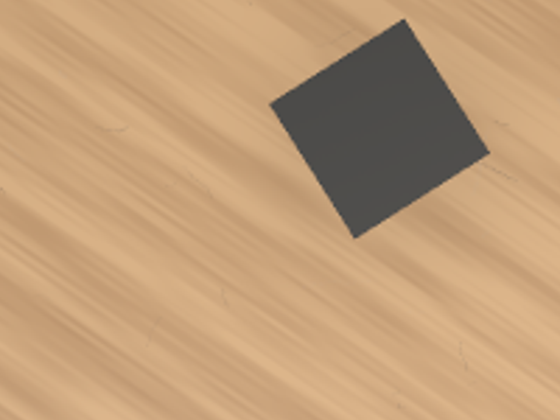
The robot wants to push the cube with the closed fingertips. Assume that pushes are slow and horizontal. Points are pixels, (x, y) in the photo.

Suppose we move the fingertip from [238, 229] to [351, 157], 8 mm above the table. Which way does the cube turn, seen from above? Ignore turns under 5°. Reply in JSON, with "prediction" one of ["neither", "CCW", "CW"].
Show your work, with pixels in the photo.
In the photo, it goes mostly right.
The center of mass is at [382, 132].
The push's line passes through the center of mass.
Pushing right, through the center of mass, slides it with almost no turn.
Answer: {"prediction": "neither"}
